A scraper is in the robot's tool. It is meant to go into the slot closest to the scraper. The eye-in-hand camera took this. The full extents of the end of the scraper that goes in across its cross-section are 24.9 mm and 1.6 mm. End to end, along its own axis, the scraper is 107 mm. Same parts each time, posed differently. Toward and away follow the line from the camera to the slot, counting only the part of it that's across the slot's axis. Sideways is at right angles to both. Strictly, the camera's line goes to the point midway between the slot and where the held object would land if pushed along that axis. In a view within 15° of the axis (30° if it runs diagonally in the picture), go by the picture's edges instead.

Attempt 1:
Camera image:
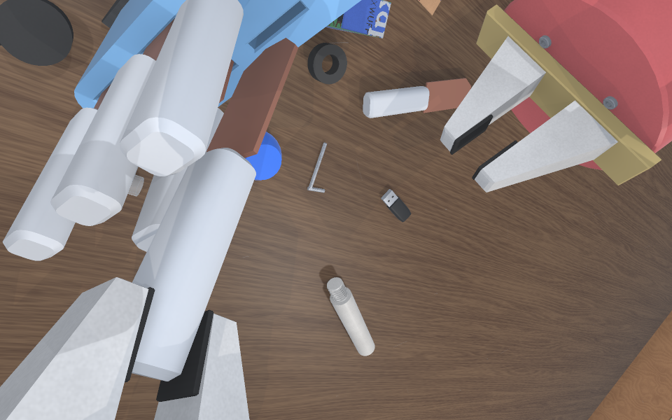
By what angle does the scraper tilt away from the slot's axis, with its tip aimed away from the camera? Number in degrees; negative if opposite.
-8

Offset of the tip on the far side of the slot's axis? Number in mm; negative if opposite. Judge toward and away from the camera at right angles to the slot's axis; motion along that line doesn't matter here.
-2

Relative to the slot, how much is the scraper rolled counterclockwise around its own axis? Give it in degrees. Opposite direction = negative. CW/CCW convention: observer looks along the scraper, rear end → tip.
-3

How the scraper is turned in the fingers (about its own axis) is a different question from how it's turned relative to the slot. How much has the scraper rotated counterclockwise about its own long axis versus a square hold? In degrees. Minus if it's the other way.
0
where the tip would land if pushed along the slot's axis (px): (279, 24)

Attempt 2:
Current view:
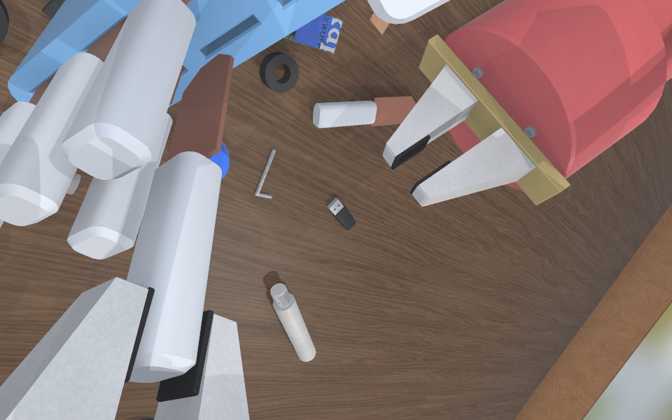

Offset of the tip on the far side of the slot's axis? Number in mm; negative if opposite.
+6

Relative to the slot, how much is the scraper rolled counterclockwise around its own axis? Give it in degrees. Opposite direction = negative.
+4

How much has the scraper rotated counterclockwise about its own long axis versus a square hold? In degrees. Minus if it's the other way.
0
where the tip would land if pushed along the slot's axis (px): (214, 46)

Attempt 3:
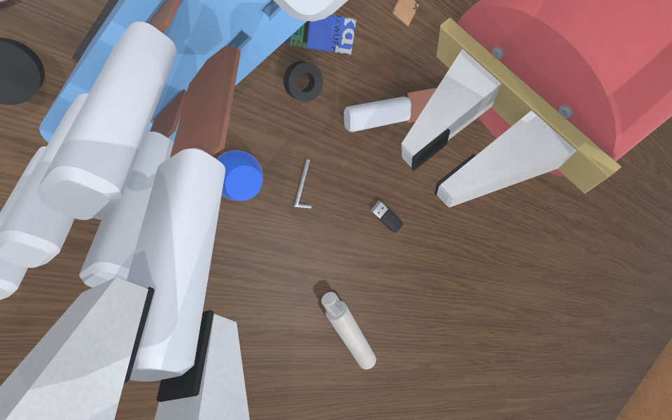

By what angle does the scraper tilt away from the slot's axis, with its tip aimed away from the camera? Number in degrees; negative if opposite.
-2

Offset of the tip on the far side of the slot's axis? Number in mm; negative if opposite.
-2

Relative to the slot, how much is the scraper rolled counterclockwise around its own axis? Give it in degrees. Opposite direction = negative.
-6

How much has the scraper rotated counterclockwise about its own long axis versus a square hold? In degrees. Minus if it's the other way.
0
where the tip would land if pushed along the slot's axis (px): (218, 50)

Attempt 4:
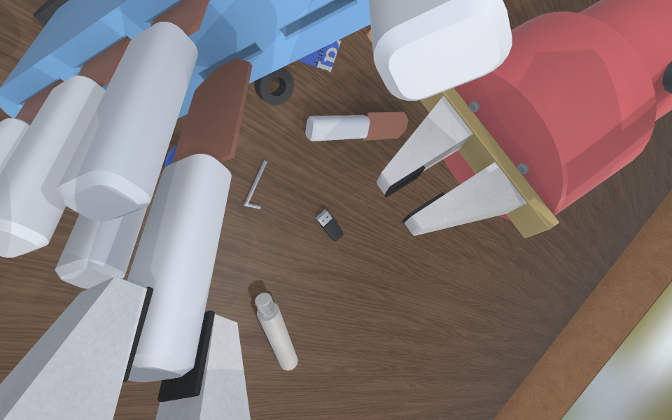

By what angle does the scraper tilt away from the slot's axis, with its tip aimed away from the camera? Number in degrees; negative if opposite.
0

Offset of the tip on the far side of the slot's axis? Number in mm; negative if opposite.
0

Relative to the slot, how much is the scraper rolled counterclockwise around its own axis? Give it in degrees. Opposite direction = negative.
0

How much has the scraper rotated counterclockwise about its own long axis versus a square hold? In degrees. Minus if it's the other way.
-8
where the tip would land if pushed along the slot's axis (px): (226, 64)
